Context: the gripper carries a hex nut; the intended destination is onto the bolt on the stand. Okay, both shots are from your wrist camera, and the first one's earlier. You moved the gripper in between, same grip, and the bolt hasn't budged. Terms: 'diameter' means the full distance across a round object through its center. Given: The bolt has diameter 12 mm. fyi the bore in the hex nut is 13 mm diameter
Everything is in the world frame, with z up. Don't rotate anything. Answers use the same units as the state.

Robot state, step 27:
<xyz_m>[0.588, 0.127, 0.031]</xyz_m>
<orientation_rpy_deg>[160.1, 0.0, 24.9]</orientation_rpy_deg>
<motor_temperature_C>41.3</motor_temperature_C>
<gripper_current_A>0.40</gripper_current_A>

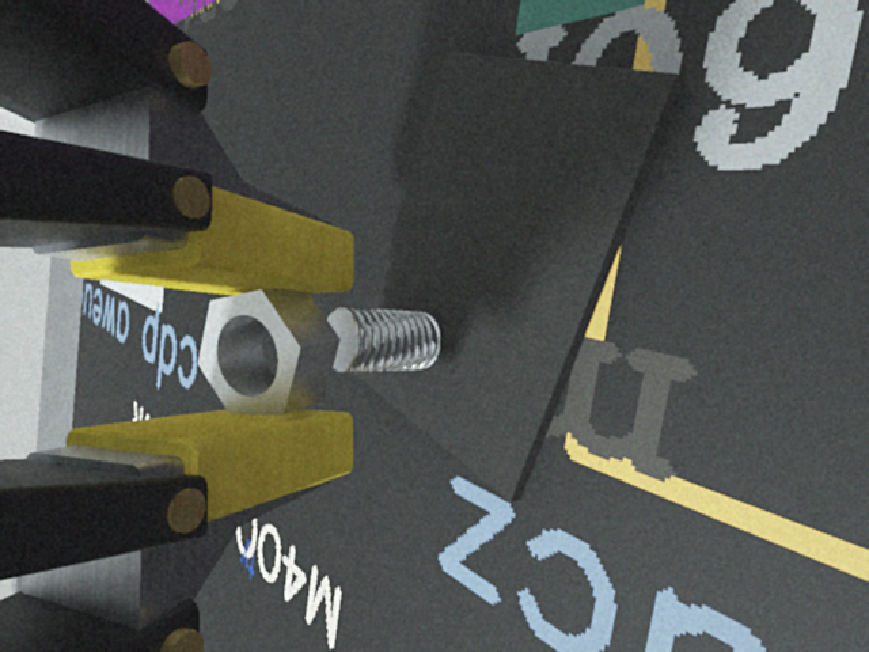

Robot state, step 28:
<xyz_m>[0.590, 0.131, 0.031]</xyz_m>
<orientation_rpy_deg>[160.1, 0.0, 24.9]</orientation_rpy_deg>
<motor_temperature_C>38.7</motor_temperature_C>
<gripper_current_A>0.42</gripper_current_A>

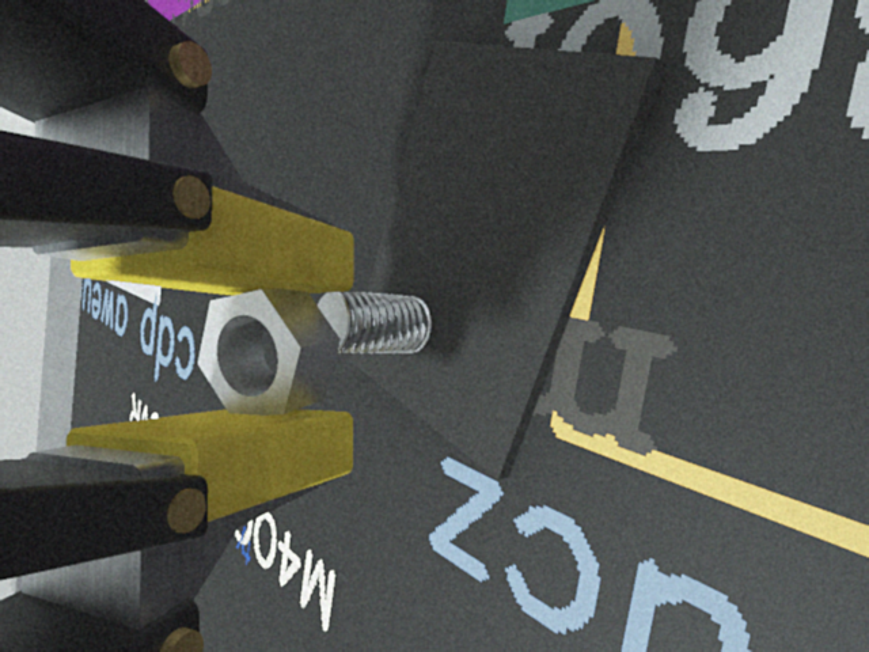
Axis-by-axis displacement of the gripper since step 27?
[0.002, 0.004, 0.000]
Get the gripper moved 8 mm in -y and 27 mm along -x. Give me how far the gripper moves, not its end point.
[-0.027, -0.008, 0.000]
